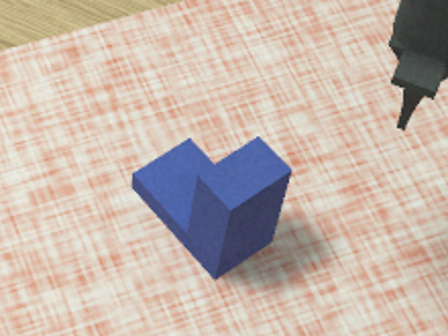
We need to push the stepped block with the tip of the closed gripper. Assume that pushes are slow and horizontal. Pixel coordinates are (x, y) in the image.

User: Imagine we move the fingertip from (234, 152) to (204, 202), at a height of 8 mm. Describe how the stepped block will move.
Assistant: It slides, and turns counterclockwise by about 30° (seen from above).

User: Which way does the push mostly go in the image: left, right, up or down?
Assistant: down
